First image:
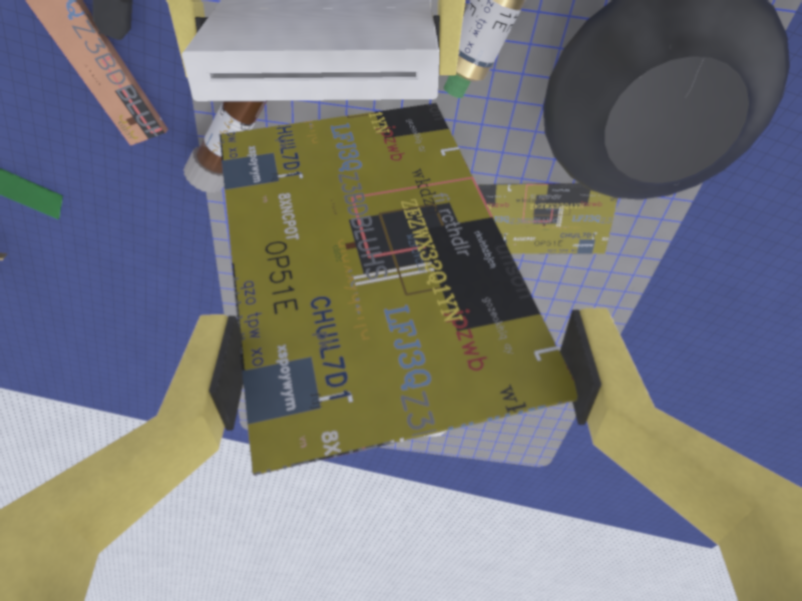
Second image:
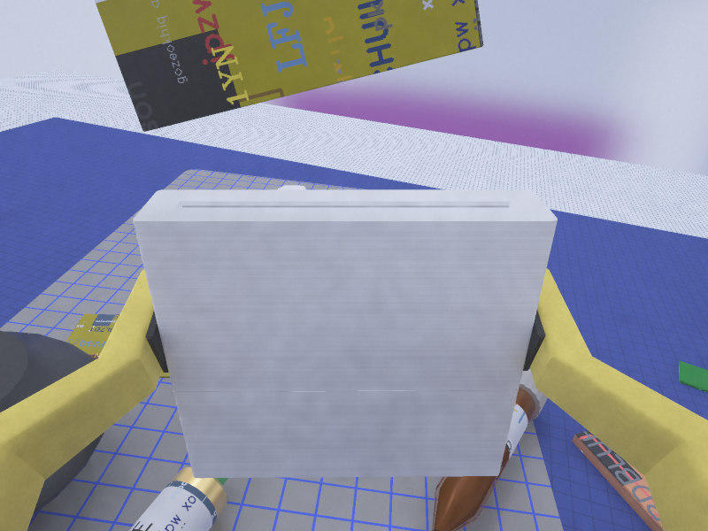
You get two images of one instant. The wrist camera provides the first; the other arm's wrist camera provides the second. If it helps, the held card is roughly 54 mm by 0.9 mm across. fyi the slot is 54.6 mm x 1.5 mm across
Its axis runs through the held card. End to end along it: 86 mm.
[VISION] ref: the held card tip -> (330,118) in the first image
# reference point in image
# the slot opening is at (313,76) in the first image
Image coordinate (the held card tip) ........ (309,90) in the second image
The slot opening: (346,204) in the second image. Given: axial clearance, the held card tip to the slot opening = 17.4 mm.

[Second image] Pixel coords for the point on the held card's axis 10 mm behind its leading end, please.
(291,20)
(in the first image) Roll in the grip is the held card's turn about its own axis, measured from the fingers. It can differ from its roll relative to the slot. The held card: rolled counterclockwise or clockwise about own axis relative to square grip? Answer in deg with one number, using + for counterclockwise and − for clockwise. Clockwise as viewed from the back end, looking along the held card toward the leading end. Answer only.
-1.2
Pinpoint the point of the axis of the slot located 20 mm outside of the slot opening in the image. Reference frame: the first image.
(304,108)
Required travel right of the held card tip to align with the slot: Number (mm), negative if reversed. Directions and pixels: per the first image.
-7
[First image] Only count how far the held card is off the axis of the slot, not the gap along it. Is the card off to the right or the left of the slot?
It's off to the right.
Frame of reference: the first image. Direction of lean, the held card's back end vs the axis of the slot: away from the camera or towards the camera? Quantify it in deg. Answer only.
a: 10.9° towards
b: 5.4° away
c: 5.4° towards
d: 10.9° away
b
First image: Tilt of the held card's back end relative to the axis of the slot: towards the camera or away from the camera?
Away
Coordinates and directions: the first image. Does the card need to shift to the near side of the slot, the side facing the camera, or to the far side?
near
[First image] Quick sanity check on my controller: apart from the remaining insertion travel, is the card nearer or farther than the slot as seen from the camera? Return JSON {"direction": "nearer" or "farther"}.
{"direction": "farther"}
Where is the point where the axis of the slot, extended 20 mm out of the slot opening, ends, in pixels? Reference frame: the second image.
(345,76)
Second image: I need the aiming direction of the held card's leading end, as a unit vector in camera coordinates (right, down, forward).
[0.23, 0.91, 0.35]
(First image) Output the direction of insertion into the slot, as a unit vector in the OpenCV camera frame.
[-0.01, -0.68, 0.73]
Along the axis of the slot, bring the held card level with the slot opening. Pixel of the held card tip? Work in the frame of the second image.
(313,195)
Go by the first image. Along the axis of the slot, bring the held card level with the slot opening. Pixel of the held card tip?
(335,90)
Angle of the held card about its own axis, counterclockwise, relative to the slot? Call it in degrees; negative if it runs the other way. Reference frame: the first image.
0.8
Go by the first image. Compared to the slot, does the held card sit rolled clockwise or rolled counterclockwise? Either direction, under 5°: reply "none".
none
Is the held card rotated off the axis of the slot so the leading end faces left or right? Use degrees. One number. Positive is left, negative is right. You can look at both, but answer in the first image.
15.6
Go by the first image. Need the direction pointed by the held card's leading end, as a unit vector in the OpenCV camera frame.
[-0.24, -0.77, 0.59]
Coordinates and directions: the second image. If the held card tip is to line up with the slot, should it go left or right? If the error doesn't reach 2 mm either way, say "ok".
Right
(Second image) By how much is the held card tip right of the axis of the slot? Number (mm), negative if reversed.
-6
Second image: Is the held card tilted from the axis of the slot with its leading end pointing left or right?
Right
